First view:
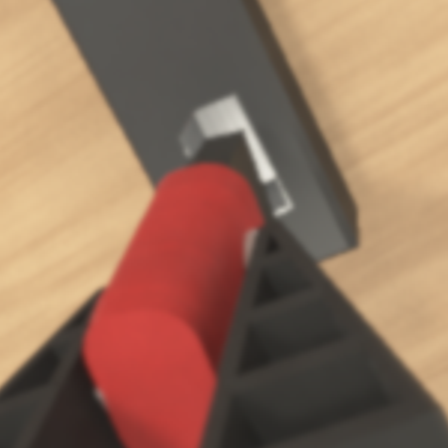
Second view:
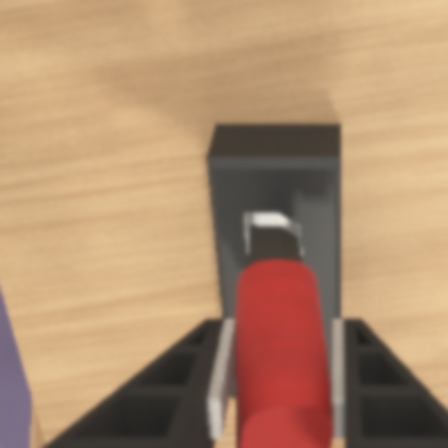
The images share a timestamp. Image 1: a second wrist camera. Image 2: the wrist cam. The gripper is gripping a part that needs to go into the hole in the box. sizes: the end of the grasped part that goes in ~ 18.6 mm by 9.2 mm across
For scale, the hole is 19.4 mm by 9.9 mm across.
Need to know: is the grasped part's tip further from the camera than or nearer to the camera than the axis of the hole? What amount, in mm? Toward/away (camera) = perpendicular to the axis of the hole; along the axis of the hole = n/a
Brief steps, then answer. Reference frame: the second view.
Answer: The second view: tip at (271, 264), hole at (274, 254)
The first view: tip at (234, 192), hole at (231, 164)
Let g be the gap along the axis, d the offset away from the second view's camera, and s the offset to the right in the second view
s ≈ -0.3 mm
In the second view it looks 1.9 mm out along the axis: 0.62 g + 0.79 d = 1.9
In the first view it looks 3.8 mm out along the axis: 0.45 g - 0.8 d + 0.4 s = 3.8
Solving: g = 5.4 mm, d = -1.9 mm
=> Nearer, 1.9 mm
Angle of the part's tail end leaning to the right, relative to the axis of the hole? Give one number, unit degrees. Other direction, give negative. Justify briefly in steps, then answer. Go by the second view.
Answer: Tip at (271, 264)
30 mm back along its center line: (280, 387)
If it were straight, that would be at (258, 386)
The difference has a component of 22.6 px to the right
At about 6.46 px/mm, that's 22.6 / 6.46 = 3.5 mm
Its tail end leans asin(3.5 / 30) = 7° that way, so its tip points to the left
=> 7
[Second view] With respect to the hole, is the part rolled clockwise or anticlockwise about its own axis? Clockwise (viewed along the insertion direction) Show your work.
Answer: Across its tip, its midline runs from (246, 264) to (296, 264)
Matched to the hole, that would run from (246, 266) to (296, 262)
So it's rolled about 6° clockwise
=> Clockwise
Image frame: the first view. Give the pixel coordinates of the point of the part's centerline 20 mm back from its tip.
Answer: (205, 271)
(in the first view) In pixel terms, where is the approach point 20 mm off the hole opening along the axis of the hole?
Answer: (219, 232)
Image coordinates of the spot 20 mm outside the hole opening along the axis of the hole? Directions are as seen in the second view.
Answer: (266, 325)
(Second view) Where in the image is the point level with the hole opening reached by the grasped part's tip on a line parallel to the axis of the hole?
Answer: (273, 246)
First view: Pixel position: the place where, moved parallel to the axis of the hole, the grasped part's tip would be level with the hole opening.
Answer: (237, 174)
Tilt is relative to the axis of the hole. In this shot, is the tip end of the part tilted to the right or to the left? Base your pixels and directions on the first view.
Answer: It's tilted to the right.
